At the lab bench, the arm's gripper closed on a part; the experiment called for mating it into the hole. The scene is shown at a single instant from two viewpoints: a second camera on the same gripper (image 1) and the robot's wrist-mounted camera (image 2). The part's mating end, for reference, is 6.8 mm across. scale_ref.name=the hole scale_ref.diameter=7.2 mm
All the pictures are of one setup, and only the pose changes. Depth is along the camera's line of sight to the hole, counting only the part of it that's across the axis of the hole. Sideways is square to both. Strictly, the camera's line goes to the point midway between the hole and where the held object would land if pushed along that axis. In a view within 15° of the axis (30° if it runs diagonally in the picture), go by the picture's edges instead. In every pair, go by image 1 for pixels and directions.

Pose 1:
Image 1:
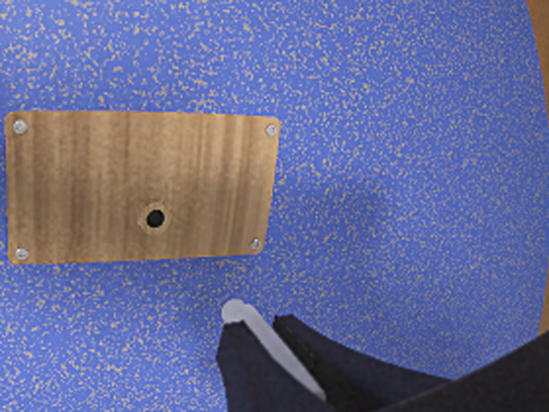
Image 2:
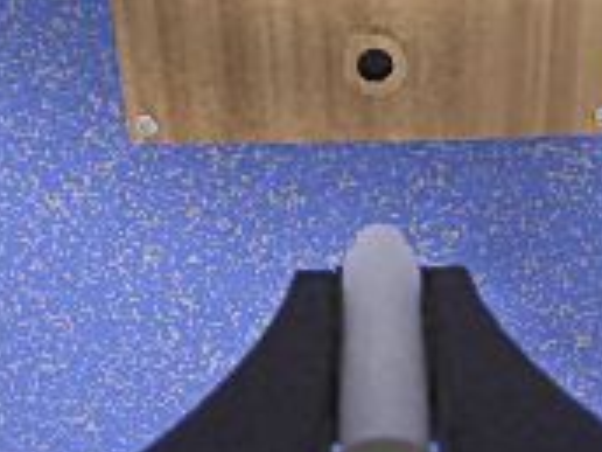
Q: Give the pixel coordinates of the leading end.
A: (232, 309)
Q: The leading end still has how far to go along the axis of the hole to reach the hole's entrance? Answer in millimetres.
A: 68.2 mm

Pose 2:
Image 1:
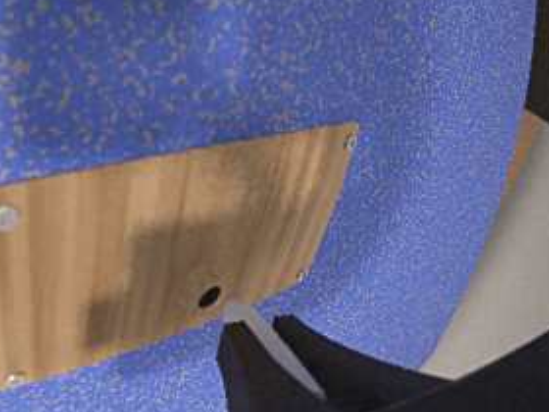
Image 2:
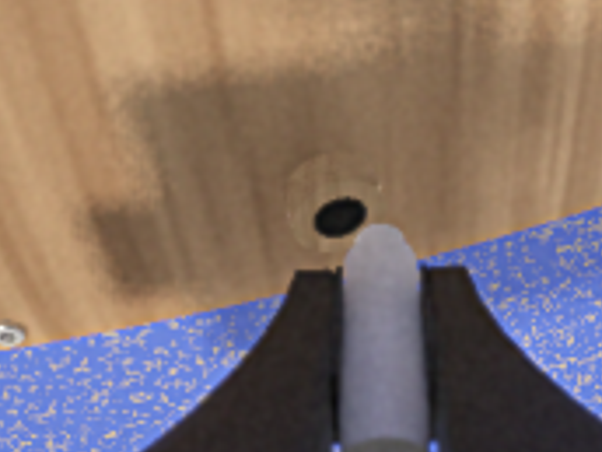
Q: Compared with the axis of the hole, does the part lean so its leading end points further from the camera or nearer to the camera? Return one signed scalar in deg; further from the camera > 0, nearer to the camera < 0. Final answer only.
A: 22
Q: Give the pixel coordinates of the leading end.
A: (232, 309)
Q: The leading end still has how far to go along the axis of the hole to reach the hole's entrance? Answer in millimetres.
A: 5.7 mm
